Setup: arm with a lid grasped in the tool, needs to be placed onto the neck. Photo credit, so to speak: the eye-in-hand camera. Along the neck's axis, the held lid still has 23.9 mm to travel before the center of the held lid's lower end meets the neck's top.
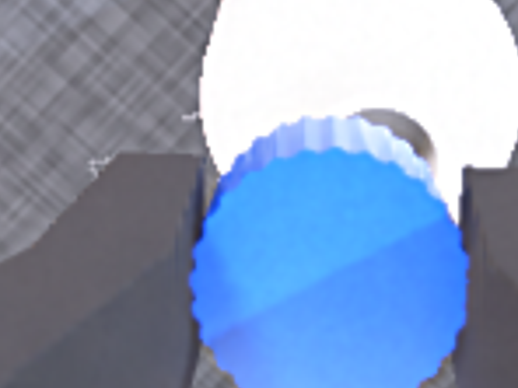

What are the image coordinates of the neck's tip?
(377, 168)
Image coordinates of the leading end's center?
(327, 233)
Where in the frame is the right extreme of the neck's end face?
(453, 167)
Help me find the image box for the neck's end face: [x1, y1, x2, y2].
[301, 93, 453, 241]
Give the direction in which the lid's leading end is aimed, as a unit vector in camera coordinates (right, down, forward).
[-0.02, -0.18, 0.98]
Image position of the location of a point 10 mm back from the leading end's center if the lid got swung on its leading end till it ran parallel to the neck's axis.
(330, 270)
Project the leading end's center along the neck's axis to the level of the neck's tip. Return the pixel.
(321, 163)
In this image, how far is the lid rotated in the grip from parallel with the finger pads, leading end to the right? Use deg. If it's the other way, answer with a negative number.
-1
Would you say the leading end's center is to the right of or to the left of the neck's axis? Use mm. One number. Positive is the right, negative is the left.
-5.1
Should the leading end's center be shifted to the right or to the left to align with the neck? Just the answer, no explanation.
right
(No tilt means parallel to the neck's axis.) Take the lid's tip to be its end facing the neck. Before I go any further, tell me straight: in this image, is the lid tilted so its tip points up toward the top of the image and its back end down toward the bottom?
No
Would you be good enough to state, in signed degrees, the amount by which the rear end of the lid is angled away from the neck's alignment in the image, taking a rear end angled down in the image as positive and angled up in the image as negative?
-4°
